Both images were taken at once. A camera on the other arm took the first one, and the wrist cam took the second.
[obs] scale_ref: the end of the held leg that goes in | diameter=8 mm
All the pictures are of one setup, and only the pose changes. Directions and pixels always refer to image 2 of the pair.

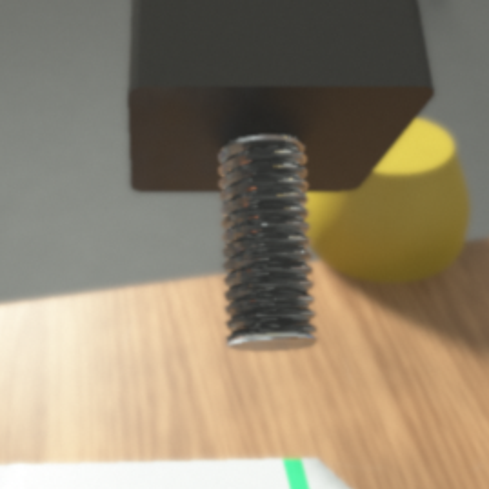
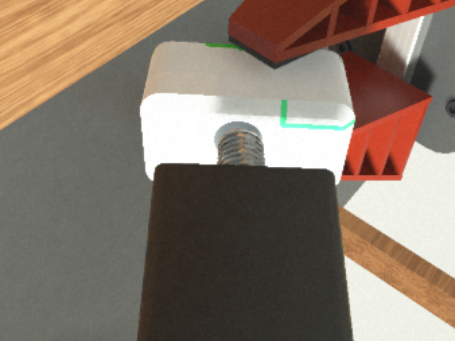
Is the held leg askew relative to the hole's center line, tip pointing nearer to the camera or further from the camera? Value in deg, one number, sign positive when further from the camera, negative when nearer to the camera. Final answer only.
+0.6

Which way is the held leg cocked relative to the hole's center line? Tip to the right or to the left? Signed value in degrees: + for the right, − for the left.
-0.7
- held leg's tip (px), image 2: (240, 146)
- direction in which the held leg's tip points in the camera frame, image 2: [-0.01, -0.70, 0.71]

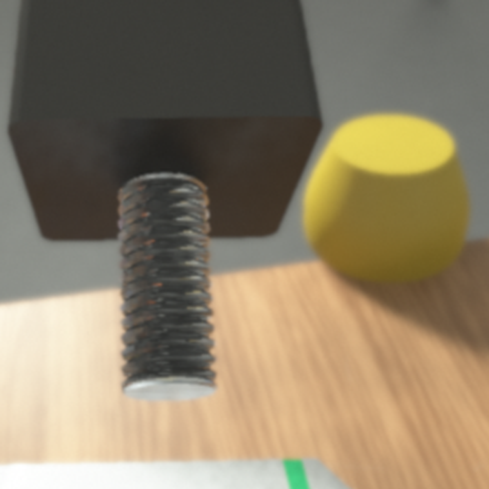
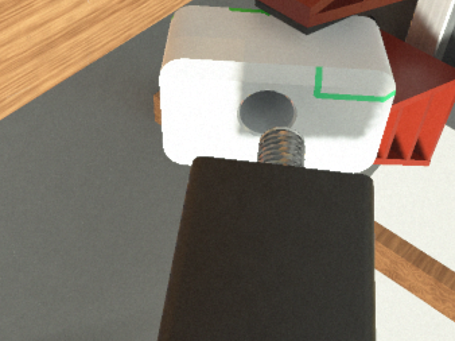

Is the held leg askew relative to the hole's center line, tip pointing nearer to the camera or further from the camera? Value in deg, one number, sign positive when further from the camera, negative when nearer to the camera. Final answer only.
+0.4

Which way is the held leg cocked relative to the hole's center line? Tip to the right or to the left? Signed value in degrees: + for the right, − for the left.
+5.3
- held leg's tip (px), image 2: (282, 143)
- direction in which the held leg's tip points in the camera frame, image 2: [0.10, -0.71, 0.70]

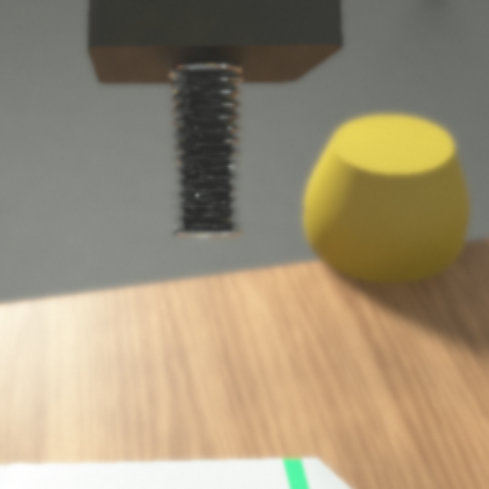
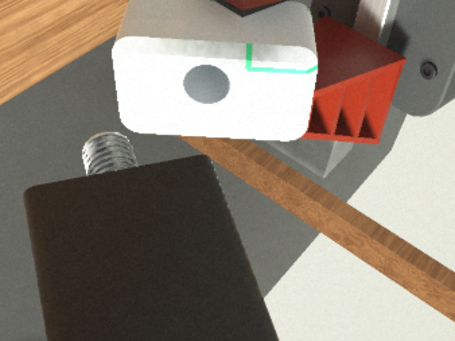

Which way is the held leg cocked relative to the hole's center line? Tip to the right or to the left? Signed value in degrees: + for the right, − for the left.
-19.7
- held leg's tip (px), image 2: (106, 149)
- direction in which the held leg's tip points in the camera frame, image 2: [-0.33, -0.69, 0.64]

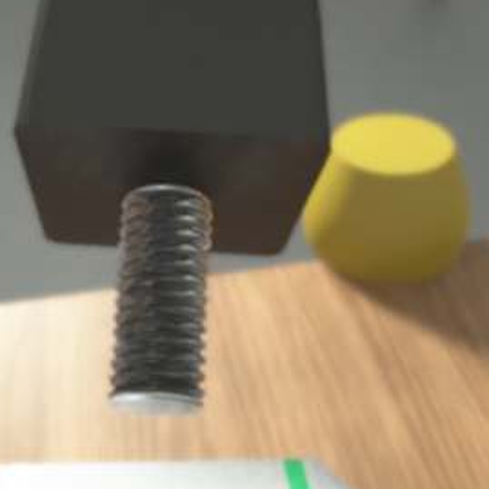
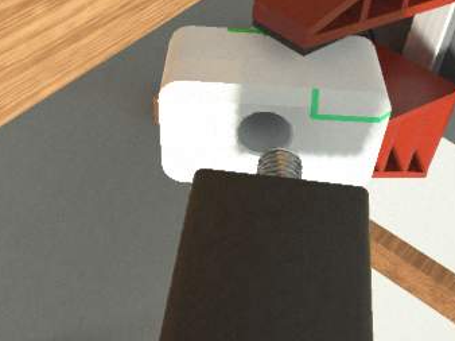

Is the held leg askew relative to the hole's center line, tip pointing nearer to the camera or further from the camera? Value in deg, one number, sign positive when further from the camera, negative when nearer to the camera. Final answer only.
+5.3

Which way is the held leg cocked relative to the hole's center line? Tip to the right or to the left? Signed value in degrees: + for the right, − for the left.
+4.8
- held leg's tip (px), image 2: (280, 164)
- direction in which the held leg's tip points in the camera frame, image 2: [0.10, -0.65, 0.76]
